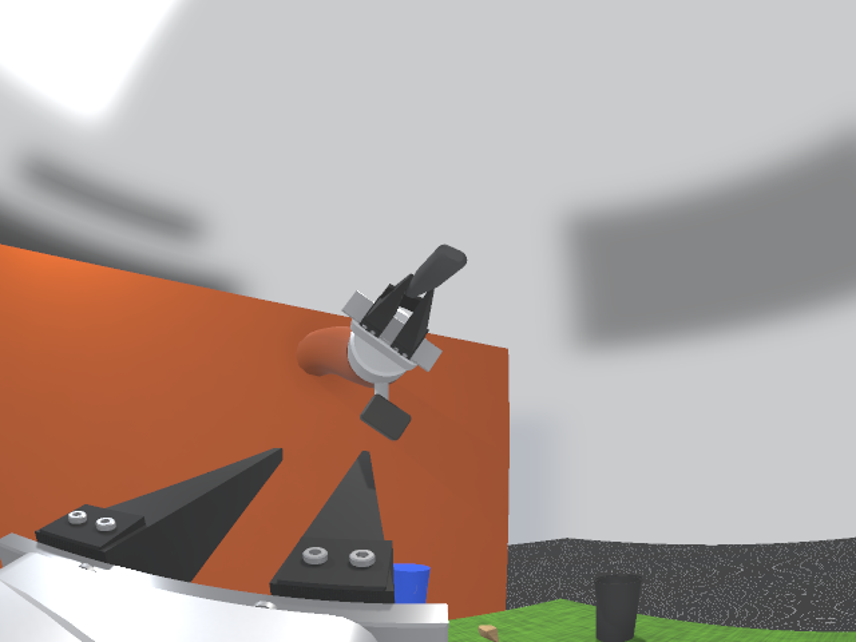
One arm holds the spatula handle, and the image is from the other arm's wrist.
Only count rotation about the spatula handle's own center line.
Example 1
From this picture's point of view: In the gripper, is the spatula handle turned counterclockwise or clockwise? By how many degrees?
14° counterclockwise
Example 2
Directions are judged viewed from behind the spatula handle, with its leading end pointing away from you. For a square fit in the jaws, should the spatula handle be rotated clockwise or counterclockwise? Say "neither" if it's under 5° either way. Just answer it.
counterclockwise
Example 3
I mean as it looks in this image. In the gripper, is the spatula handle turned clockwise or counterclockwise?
counterclockwise
